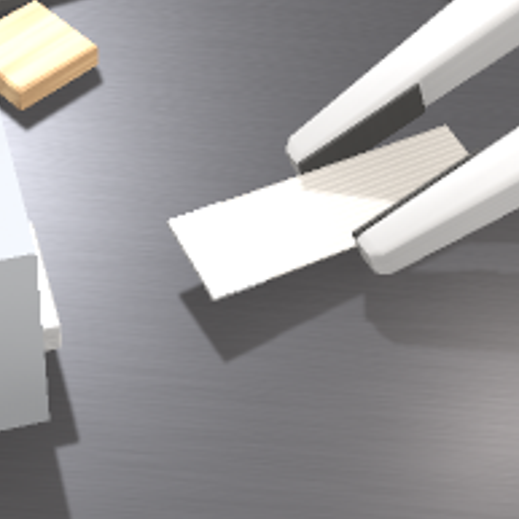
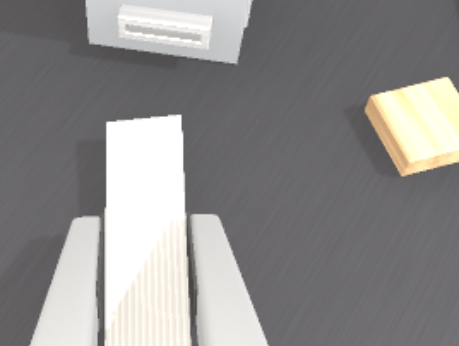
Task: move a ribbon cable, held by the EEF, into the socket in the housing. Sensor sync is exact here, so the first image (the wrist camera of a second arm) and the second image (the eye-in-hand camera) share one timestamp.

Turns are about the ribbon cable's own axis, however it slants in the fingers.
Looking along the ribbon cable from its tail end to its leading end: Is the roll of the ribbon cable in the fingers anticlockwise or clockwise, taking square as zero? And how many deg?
Anticlockwise, 6°
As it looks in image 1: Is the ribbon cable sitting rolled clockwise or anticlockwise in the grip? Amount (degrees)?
Clockwise, 6°
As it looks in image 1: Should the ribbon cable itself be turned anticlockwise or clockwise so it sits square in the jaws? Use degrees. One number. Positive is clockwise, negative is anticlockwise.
-6
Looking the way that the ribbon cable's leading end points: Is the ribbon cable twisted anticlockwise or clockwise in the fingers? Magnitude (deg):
Anticlockwise, 6°
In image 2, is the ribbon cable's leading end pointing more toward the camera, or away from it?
Away
